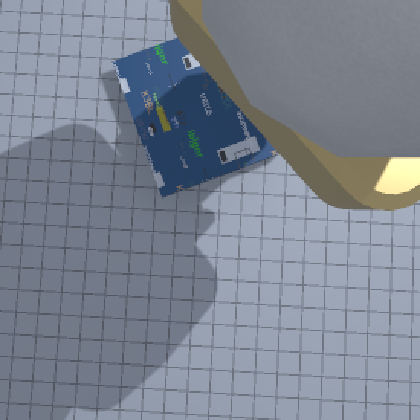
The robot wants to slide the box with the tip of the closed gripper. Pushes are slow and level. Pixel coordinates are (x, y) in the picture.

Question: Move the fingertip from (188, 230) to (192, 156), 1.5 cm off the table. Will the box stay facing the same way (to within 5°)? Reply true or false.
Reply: true
